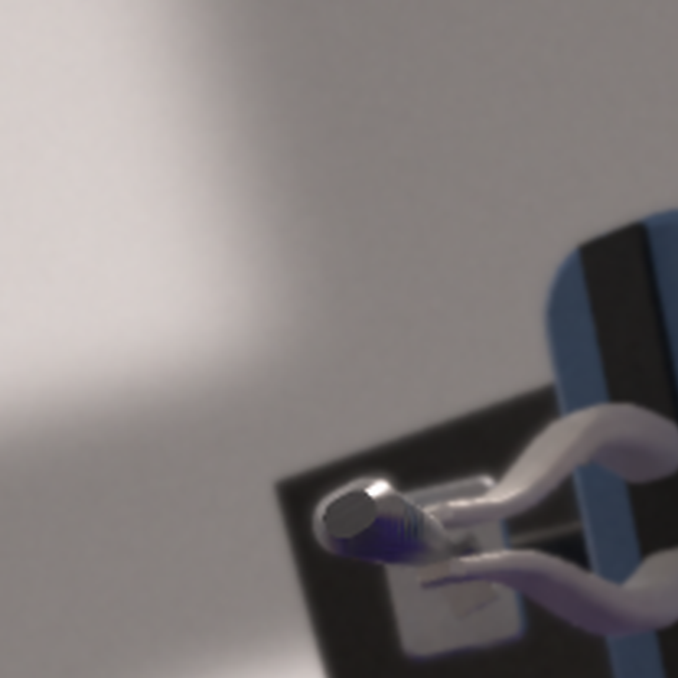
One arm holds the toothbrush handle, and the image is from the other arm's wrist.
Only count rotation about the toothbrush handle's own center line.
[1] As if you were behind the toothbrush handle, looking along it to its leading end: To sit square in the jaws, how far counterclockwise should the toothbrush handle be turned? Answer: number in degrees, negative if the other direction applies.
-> 16
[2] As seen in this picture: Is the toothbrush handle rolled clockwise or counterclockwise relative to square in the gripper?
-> Counterclockwise
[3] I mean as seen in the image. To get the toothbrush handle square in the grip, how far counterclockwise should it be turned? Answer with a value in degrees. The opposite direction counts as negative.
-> -16
